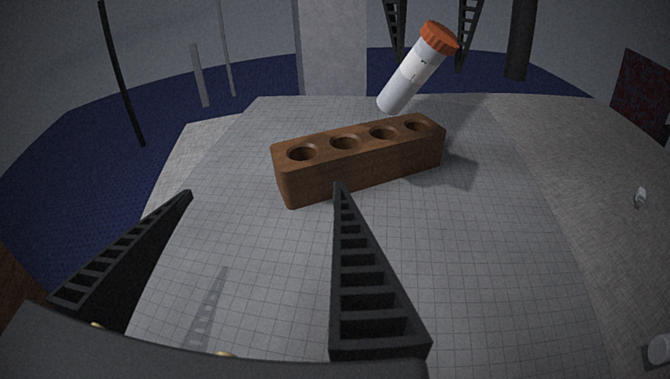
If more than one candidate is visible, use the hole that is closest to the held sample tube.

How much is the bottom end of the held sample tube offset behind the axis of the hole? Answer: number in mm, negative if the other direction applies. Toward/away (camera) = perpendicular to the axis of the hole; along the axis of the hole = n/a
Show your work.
Tip at (387, 105), hole at (384, 132)
Gap along the axis ≈ 25.3 mm
Pushed straight in, it lands at (386, 134)
Its miss has a component of 2.3 px toward the viewer
Scale that way ≈ 0.59 px/mm
Offset = 2.3 / 0.59 = 3.9 mm
Answer: -3.9

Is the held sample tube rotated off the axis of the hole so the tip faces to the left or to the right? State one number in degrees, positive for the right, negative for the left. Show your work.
Tip at (387, 105)
50 mm back along its center line: (423, 59)
If it were straight, that would be at (390, 40)
The difference has a component of 32.4 px to the right
At about 1.5 px/mm, that's 32.4 / 1.5 = 21.6 mm
Its top leans asin(21.6 / 50) = 26° that way, so its tip points to the left
Answer: -26

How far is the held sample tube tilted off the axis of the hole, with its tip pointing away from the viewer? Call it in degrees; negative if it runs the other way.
22

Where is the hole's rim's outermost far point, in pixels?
(384, 126)

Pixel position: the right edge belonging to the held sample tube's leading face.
(398, 110)

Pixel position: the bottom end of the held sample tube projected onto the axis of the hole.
(385, 103)
